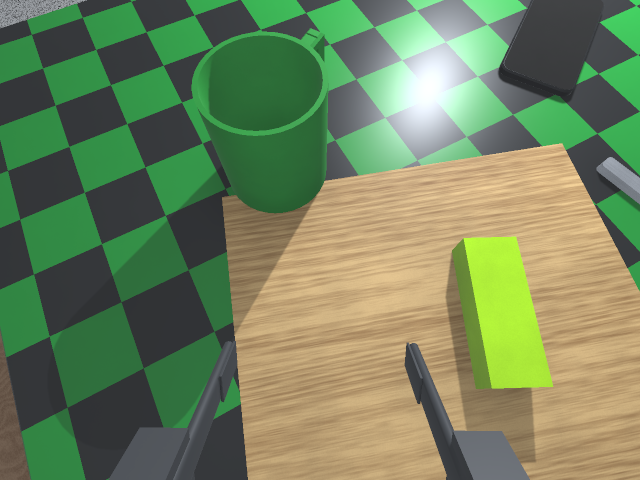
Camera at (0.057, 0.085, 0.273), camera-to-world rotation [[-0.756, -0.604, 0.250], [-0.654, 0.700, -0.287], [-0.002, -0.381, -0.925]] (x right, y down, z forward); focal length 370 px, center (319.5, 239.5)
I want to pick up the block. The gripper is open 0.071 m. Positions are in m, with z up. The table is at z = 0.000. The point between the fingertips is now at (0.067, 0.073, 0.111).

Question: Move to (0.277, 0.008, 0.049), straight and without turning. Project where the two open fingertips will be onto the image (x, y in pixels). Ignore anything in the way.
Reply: (123, 106) and (216, 107)

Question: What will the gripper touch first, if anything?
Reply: The mug

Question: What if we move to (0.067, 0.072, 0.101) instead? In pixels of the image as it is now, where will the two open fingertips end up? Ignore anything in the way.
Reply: (243, 352) and (402, 353)

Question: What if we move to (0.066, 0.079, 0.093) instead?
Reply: (237, 366) and (391, 368)
